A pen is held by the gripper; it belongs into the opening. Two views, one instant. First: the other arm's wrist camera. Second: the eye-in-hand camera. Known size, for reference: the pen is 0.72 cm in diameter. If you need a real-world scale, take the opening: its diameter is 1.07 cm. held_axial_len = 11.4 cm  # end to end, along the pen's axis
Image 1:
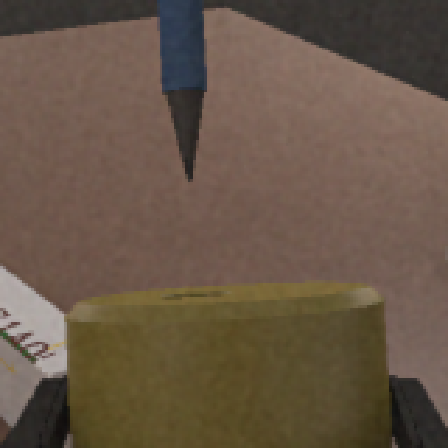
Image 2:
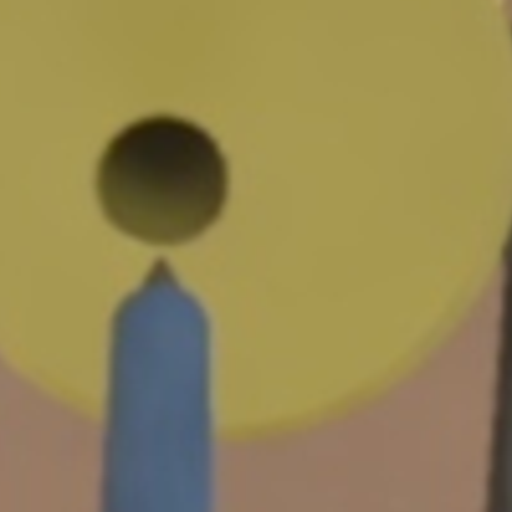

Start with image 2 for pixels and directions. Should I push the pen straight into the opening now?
Yes. It's lined up and straight, so slide it straight in.
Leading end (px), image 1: (189, 181)
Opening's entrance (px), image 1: (195, 294)
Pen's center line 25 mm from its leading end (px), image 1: (181, 23)
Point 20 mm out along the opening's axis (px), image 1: (189, 167)
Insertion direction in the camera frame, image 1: [0.05, 1.00, -0.03]
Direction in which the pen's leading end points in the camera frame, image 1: [0.05, 1.00, -0.03]
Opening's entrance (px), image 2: (162, 183)
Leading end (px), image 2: (161, 261)
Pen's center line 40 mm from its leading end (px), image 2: (156, 482)
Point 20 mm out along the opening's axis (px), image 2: (160, 272)
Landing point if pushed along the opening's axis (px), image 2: (162, 183)
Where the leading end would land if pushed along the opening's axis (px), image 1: (195, 294)
